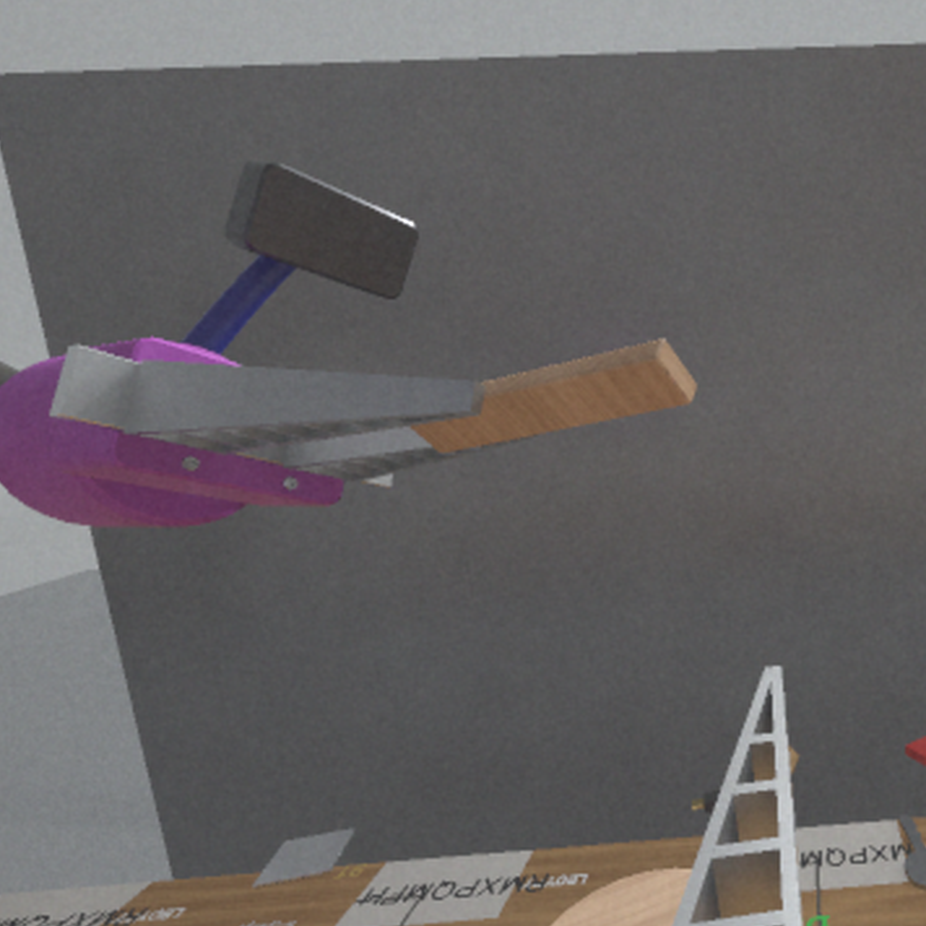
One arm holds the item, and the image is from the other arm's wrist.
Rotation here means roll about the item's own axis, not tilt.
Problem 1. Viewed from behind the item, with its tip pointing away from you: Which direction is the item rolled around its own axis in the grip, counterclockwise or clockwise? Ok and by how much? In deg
25° counterclockwise
